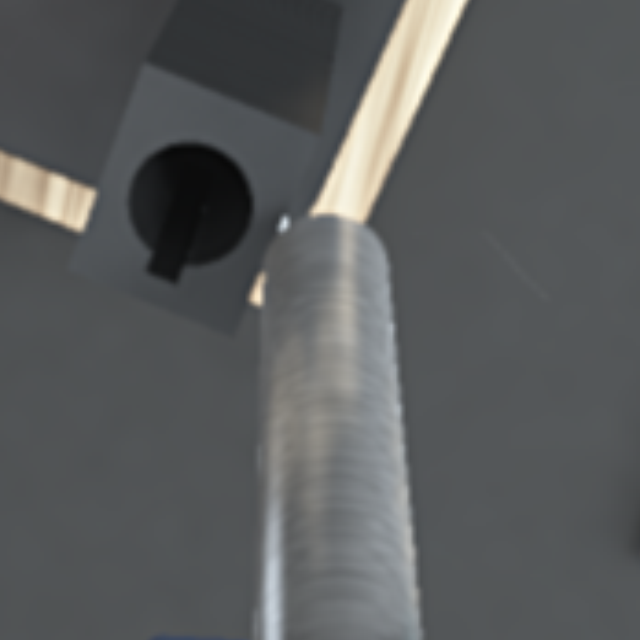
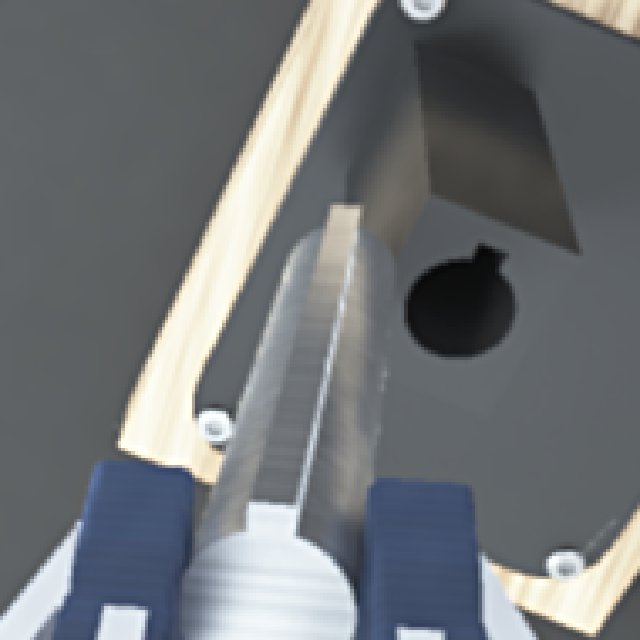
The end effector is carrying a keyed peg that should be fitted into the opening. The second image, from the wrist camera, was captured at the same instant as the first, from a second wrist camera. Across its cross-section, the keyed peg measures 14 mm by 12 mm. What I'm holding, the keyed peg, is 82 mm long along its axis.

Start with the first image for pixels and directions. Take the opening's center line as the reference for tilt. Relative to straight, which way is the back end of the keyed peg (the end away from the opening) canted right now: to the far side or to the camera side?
Far side

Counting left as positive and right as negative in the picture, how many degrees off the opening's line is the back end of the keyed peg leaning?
-5°

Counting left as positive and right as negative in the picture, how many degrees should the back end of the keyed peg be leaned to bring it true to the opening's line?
5°

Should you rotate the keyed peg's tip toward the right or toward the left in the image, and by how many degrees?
Toward the right, 5°

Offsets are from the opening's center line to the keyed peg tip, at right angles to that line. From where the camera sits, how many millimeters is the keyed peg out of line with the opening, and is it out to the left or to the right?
14.2 mm, to the right

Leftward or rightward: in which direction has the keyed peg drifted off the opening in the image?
Rightward

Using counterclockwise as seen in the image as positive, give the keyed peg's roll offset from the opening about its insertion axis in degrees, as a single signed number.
21

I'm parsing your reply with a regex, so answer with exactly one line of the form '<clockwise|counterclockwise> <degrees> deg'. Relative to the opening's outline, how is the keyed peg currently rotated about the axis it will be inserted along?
counterclockwise 21 deg

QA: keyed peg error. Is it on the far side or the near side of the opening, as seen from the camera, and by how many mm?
Far side, 2.1 mm

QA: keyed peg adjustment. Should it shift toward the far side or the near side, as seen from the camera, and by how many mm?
Near side, 2.1 mm

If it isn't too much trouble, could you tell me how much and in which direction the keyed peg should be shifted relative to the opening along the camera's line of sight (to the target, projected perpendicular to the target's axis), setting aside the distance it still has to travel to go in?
2.1 mm toward the camera
